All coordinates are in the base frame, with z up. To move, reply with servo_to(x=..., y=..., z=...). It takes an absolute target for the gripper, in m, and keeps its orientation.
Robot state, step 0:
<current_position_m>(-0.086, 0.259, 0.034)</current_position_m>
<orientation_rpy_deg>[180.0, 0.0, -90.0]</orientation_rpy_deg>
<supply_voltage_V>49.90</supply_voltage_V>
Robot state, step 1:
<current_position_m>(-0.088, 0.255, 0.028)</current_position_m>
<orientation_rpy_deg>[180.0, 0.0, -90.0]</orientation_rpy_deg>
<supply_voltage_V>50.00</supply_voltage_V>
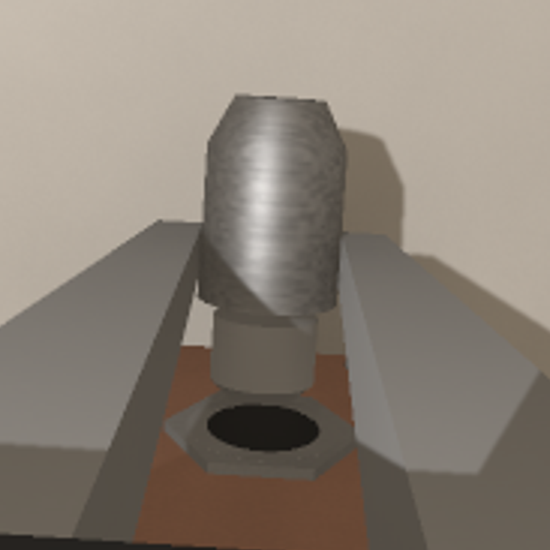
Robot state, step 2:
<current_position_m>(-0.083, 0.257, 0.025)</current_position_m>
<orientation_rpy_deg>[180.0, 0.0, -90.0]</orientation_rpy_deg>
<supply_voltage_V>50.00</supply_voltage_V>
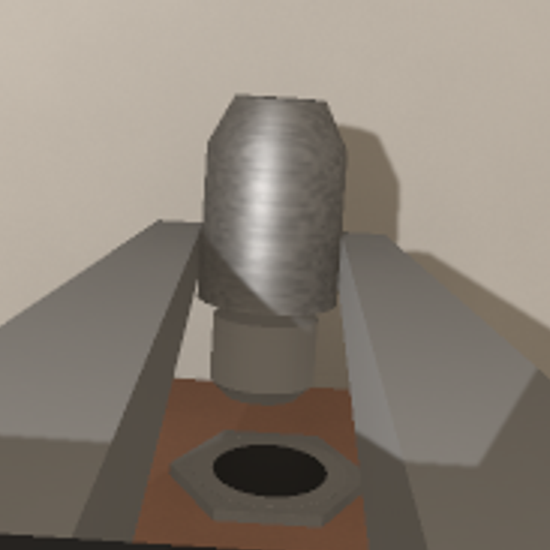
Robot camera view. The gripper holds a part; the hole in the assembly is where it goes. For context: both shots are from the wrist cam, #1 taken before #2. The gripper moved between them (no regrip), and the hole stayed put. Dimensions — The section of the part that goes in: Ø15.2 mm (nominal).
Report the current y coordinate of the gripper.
0.257
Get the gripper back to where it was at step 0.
servo_to(x=-0.086, y=0.259, z=0.034)
